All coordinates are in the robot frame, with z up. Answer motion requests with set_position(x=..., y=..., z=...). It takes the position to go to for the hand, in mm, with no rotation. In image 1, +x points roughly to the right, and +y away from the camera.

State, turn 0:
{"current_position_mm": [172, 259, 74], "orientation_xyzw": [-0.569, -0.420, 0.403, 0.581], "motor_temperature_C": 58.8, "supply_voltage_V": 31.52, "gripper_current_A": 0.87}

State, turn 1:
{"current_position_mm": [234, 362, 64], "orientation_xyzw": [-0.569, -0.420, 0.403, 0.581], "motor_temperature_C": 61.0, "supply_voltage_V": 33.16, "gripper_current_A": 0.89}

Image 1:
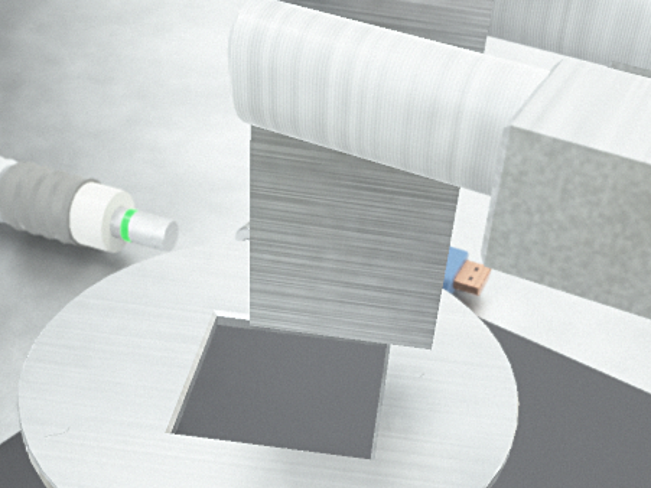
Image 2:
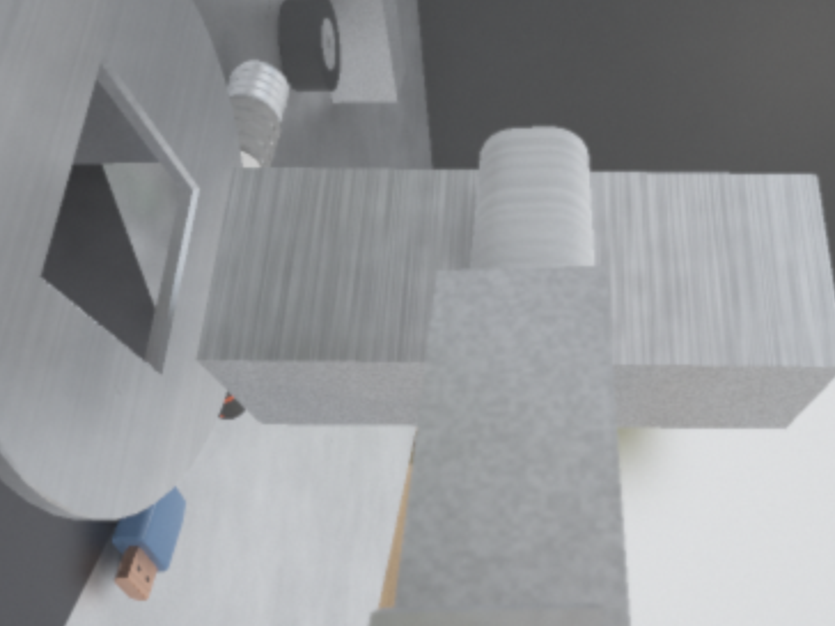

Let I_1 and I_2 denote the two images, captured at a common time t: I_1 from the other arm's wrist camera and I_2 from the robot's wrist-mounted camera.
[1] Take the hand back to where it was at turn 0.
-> set_position(x=172, y=259, z=74)

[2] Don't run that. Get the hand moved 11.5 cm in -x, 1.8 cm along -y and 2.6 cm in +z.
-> set_position(x=119, y=344, z=90)

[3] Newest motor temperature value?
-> 61.0 C

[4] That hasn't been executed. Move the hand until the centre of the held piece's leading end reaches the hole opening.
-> set_position(x=223, y=353, z=46)
